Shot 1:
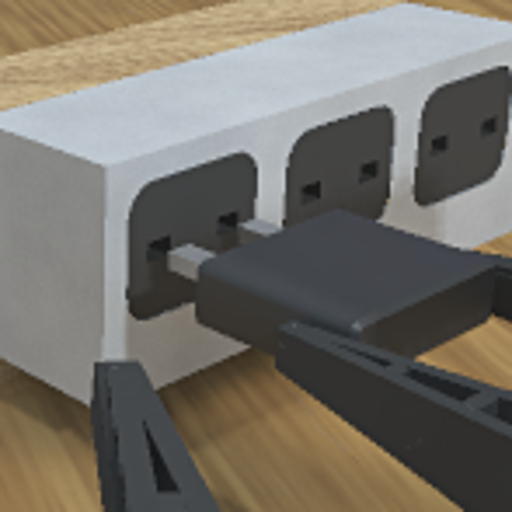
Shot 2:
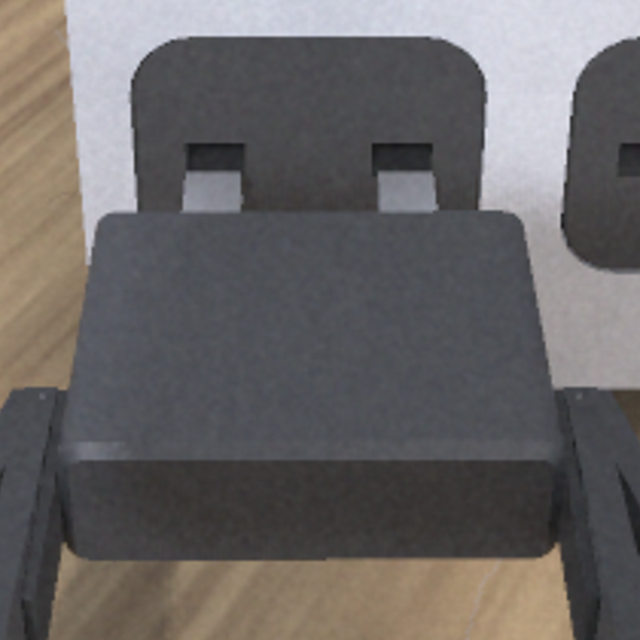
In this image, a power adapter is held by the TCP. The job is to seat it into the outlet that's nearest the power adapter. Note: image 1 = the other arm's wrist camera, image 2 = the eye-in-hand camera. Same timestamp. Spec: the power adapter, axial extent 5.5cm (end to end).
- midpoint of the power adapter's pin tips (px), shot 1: x=212, y=242

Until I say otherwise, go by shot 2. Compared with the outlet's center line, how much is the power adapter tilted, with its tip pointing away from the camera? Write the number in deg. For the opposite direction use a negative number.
0
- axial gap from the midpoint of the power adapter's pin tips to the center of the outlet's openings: 5.3 mm
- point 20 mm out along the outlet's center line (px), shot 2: x=308, y=258
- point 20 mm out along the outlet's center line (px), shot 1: x=263, y=263

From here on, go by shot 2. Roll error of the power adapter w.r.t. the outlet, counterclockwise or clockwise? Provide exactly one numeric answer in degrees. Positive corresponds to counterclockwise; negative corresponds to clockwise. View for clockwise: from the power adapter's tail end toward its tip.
0

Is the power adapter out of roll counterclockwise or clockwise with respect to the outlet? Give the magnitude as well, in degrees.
0°
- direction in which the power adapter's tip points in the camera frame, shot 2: [0.00, -0.56, 0.83]

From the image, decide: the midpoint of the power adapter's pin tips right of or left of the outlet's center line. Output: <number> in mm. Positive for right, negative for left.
0.1
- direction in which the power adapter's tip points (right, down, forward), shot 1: [-0.61, -0.28, 0.74]
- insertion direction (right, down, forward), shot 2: [0.00, -0.56, 0.83]
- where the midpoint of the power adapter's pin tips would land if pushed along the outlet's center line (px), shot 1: x=194, y=235
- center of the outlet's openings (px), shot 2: x=308, y=160
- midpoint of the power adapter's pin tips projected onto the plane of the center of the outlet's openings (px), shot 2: x=309, y=159
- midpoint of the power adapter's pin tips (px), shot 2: x=309, y=184
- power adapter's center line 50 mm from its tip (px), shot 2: x=310, y=476
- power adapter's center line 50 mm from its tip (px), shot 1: x=407, y=316
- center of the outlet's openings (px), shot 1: x=193, y=236

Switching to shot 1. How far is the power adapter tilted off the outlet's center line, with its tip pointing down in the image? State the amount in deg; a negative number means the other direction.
0
